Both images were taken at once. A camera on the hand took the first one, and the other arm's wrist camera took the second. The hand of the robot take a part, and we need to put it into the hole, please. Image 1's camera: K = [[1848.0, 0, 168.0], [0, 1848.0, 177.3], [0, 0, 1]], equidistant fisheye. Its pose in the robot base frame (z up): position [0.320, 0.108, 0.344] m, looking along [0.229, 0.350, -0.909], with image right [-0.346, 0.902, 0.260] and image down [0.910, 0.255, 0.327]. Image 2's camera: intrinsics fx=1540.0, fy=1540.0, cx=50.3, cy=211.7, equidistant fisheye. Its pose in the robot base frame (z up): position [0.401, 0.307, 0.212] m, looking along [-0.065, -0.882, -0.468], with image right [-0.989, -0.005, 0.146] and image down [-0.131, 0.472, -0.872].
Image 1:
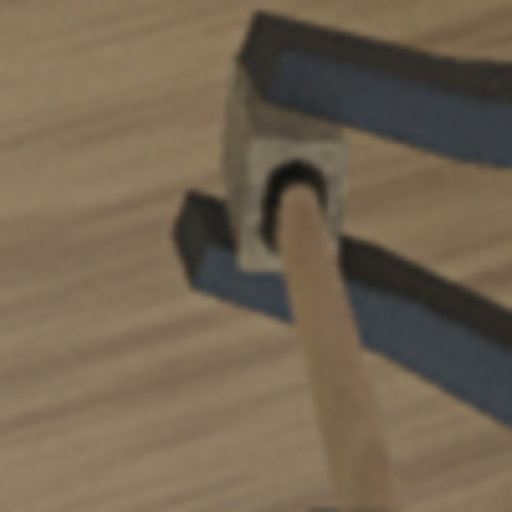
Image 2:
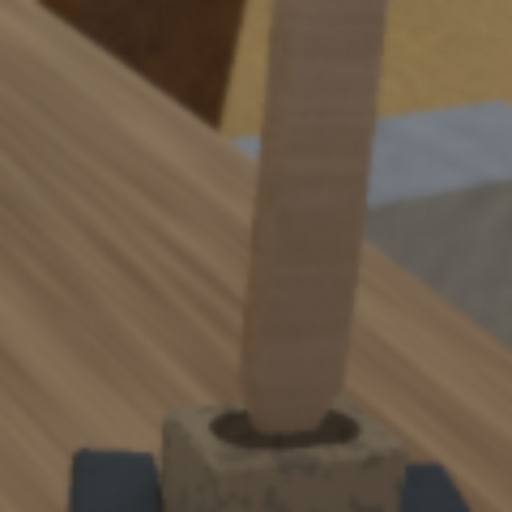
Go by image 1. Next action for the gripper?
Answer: It's lined up and straight, so slide it straight in.
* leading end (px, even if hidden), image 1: [293, 210]
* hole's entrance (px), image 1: [293, 209]
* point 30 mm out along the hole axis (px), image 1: [319, 308]
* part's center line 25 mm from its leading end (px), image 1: [314, 290]
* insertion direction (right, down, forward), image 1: [-0.03, -0.34, 0.94]
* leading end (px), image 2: [286, 426]
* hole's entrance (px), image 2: [285, 427]
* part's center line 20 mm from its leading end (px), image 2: [311, 194]
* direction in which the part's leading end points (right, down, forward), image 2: [-0.06, 0.96, 0.27]
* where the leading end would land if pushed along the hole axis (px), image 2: [285, 427]
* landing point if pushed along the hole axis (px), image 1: [293, 209]
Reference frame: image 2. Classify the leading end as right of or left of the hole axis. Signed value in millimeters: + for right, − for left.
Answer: 0.0
